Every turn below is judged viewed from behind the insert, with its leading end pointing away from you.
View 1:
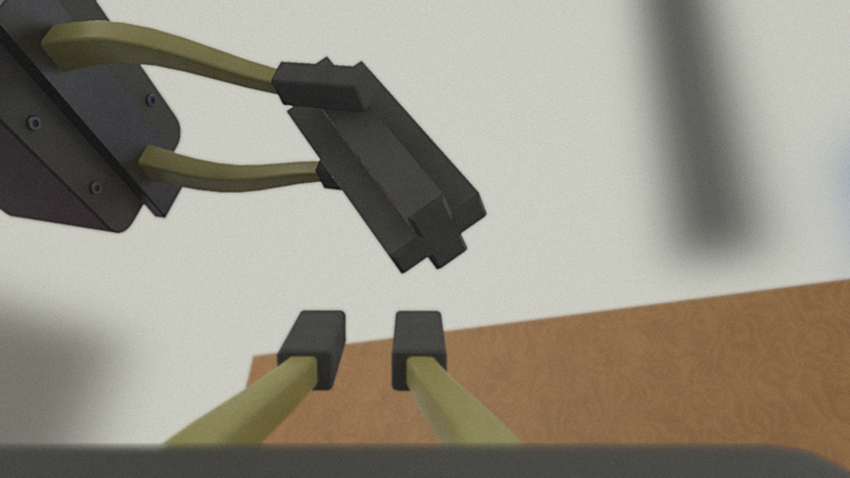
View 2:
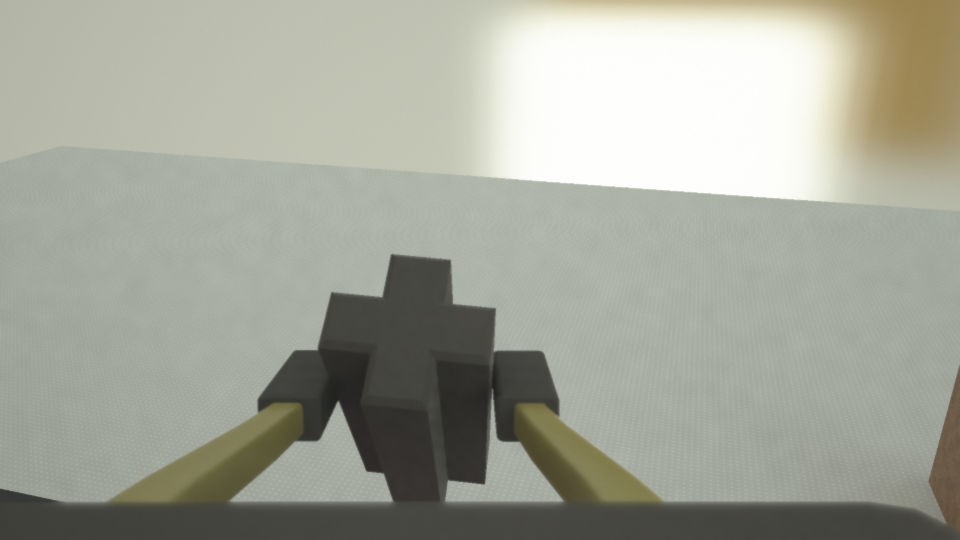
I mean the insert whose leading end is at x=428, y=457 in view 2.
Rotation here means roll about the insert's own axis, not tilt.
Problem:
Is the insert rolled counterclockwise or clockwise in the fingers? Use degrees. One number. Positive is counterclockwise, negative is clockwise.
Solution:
-6

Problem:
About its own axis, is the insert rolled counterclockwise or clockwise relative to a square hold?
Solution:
clockwise
